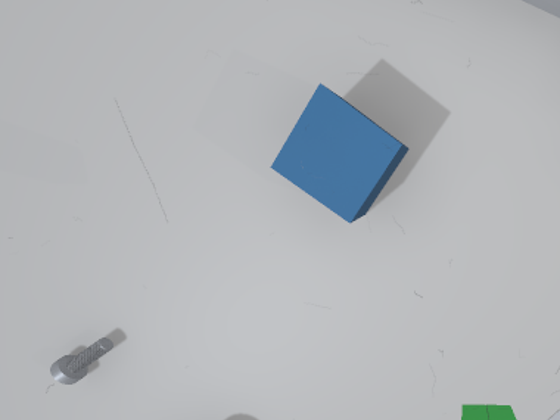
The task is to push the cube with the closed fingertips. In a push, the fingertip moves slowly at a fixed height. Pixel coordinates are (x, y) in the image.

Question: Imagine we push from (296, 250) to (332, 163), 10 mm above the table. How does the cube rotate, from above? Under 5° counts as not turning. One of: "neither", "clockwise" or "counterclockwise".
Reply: clockwise
